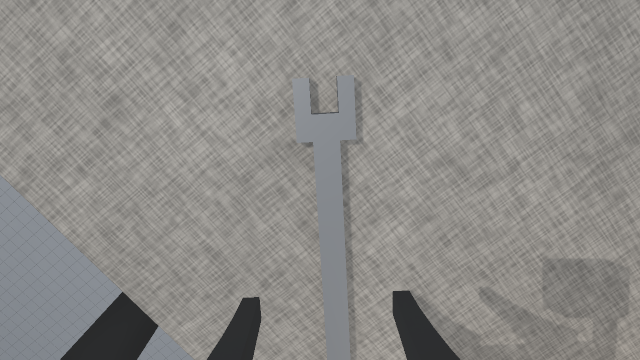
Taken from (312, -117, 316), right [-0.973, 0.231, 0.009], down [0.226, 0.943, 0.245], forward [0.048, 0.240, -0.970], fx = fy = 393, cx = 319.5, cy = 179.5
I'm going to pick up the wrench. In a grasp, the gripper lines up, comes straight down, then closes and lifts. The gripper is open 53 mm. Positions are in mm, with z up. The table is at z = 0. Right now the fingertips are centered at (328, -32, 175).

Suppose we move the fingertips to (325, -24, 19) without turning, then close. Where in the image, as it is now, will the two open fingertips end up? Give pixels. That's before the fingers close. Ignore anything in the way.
(294, 205) and (361, 202)

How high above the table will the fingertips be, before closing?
19 mm

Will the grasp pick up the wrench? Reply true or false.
false

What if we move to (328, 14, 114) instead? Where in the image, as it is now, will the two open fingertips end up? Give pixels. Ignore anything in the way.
(296, 316) and (387, 312)

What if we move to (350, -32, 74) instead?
(248, 228) and (329, 224)
